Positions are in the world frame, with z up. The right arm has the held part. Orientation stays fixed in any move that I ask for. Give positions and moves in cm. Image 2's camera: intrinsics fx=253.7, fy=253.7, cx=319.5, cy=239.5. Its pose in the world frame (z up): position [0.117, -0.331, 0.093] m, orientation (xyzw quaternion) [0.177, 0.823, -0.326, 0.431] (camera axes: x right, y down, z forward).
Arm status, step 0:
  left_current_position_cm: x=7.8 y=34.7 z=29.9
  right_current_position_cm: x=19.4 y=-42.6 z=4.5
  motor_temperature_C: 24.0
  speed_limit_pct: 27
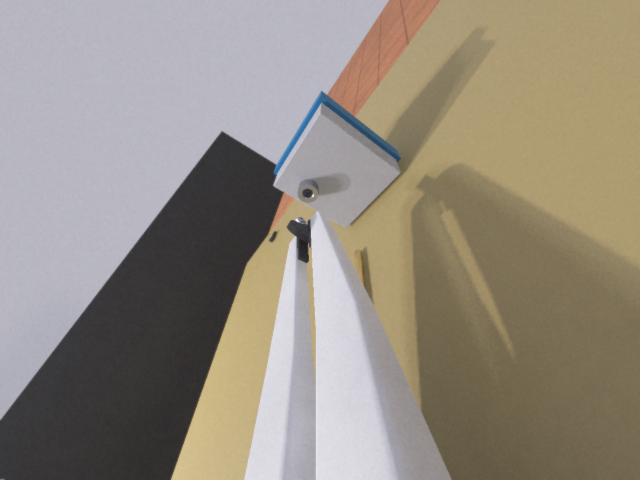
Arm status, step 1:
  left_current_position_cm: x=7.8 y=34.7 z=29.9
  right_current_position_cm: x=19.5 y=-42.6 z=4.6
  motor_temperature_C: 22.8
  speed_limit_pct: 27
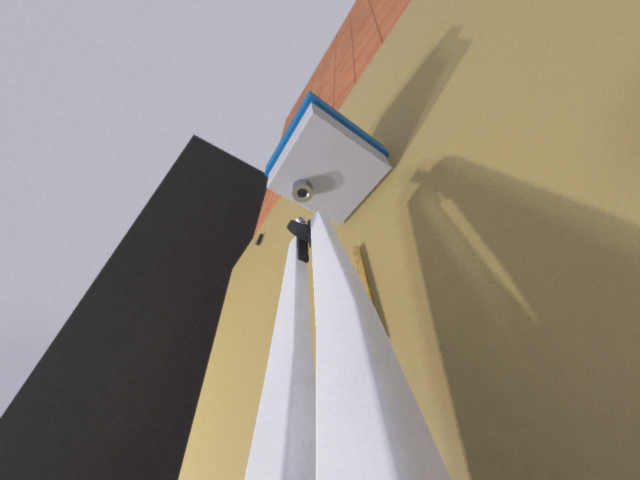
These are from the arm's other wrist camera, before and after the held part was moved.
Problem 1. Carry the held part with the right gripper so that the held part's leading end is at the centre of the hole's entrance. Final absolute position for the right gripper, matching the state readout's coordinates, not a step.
x=19.8 y=-45.8 z=4.4
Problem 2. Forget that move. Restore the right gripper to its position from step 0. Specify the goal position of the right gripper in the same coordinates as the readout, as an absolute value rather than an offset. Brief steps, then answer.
Now at x=19.5 y=-42.6 z=4.6
Move by x=-0.1 y=0.0 z=-0.1
x: 19.5 - 0.1 = 19.4
y: -42.6 + 0.0 = -42.6
z: 4.6 - 0.1 = 4.5
So: x=19.4 y=-42.6 z=4.5
